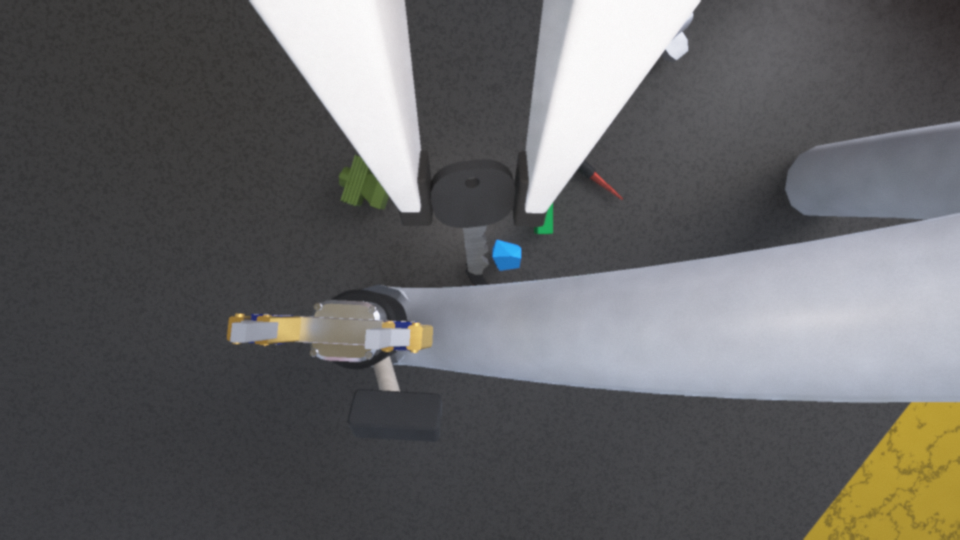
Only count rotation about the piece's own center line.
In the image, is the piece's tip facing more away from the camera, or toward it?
away
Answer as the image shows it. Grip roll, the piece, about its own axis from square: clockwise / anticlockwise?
anticlockwise
